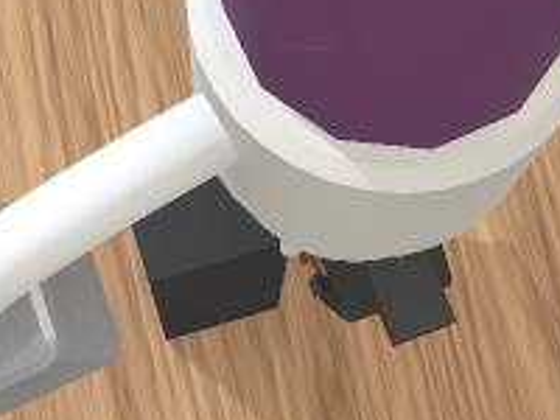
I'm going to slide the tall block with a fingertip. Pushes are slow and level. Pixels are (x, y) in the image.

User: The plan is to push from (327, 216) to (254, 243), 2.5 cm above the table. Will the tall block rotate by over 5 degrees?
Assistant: No.
